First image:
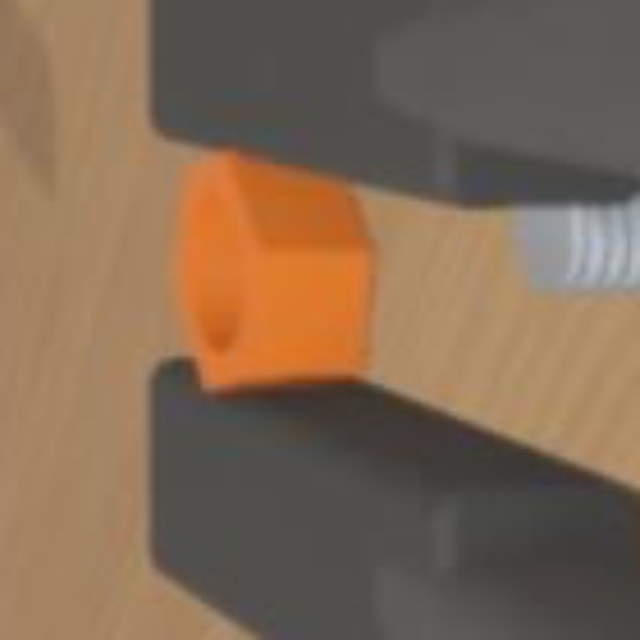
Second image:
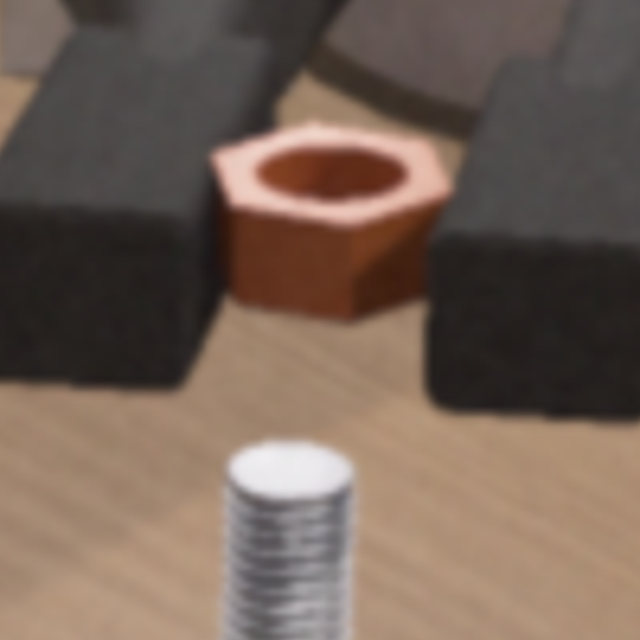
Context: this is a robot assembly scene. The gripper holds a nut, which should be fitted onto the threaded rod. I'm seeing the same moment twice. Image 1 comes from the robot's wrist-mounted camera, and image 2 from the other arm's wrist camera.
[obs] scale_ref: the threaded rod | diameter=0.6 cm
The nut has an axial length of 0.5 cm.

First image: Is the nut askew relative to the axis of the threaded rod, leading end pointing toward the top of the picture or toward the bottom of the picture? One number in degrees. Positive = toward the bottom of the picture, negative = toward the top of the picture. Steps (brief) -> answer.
Leading end at (328, 270)
10 mm back along its center line: (105, 273)
If it were straight, that would be at (104, 278)
The difference has a component of 4.8 px toward the top of the picture
At about 23.26 px/mm, that's 4.8 / 23.26 = 0.2 mm
Its tail end leans asin(0.2 / 10) = 1° that way, so its leading end points toward the bottom of the picture
Answer: 1
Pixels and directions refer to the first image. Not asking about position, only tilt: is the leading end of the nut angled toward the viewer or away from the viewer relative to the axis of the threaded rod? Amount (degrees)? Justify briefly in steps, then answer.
If it were straight, the nut would be seen about 68° from end-on
It's seen about 67° from end-on
Its tail end leans 68 - 67 = 1° toward the viewer, so its leading end points away from the viewer
Answer: Away, 1 deg
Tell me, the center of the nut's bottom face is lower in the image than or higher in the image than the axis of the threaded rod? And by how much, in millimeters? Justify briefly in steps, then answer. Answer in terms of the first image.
Leading end at (328, 270), threaded rod at (543, 228)
Gap along the axis ≈ 9.7 mm
Pushed straight on, it lands at (544, 263)
Its miss has a component of 34.7 px toward the bottom of the picture
Scale that way ≈ 22.97 px/mm
Offset = 34.7 / 22.97 = 1.5 mm
Answer: Lower, 1.5 mm
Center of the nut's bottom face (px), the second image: (330, 278)
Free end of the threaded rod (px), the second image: (290, 470)
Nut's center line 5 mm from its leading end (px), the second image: (331, 175)
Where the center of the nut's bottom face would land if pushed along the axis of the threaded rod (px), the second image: (324, 473)
